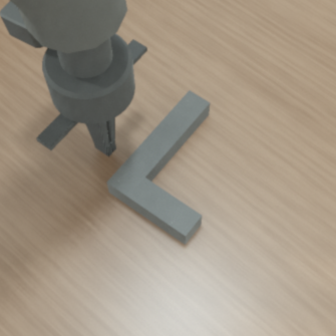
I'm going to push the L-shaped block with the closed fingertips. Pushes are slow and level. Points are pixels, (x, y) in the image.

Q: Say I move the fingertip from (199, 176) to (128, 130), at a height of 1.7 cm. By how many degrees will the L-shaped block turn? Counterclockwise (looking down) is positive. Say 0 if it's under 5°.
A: 17
